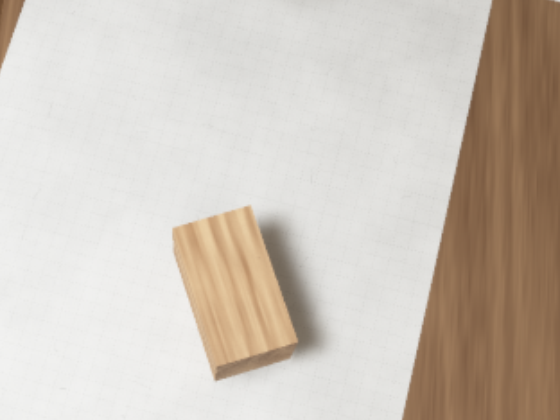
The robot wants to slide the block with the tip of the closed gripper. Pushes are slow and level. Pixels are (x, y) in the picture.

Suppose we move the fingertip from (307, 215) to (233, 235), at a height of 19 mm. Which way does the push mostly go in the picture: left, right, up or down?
left

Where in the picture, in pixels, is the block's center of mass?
(232, 294)

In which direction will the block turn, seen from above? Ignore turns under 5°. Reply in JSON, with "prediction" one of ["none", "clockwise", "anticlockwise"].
{"prediction": "anticlockwise"}
